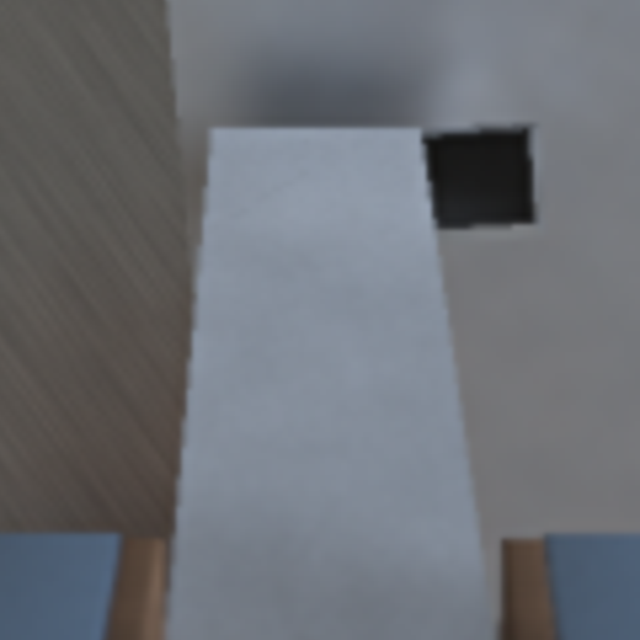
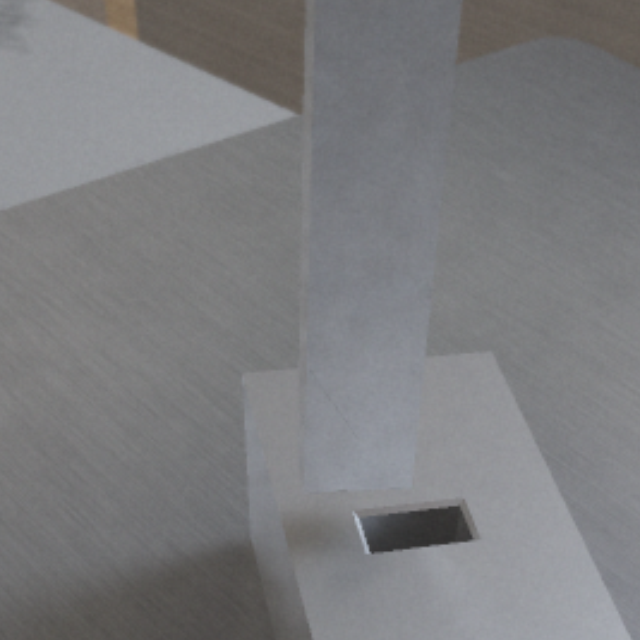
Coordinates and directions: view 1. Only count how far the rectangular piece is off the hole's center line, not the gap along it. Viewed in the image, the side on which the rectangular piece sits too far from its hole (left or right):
Left
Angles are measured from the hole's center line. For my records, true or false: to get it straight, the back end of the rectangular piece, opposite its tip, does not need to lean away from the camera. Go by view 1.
False
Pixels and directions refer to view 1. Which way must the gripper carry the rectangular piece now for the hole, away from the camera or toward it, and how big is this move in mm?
Away from the camera, 5 mm.
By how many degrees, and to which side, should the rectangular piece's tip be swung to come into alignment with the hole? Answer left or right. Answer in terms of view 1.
2 degrees, right
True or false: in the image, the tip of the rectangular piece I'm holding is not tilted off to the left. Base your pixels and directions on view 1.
False
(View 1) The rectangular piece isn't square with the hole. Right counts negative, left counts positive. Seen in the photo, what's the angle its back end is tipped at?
-2°
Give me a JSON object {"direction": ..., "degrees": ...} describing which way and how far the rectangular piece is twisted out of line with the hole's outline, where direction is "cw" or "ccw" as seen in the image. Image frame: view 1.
{"direction": "cw", "degrees": 4}
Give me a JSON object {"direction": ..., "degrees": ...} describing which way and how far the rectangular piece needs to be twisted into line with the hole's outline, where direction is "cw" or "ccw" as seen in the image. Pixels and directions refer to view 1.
{"direction": "ccw", "degrees": 4}
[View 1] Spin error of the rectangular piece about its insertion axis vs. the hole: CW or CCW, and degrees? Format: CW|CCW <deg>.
CW 4
